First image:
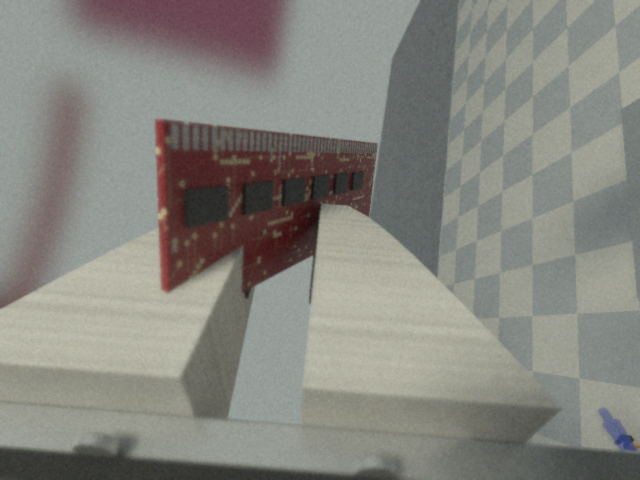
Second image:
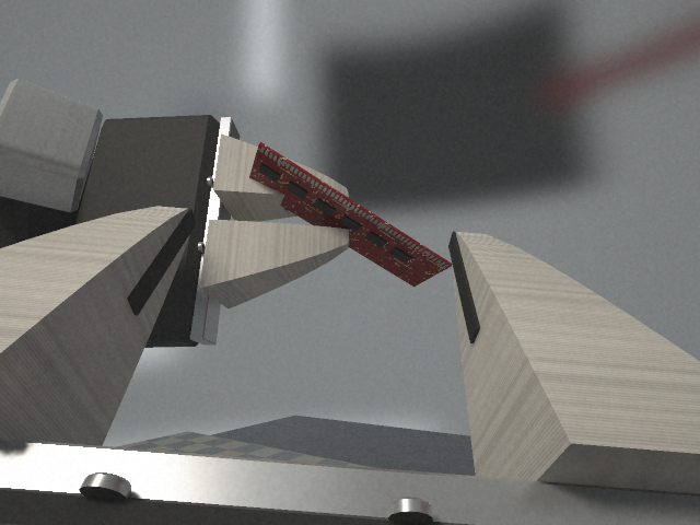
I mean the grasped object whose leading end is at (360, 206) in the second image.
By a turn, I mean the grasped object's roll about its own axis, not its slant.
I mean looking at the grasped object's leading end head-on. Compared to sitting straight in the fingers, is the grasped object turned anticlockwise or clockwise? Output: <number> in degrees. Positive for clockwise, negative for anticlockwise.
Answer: +25.2

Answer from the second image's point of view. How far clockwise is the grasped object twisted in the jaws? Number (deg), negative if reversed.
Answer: +25.2

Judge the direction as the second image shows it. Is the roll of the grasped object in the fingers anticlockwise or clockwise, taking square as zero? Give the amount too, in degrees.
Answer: 25.2° clockwise
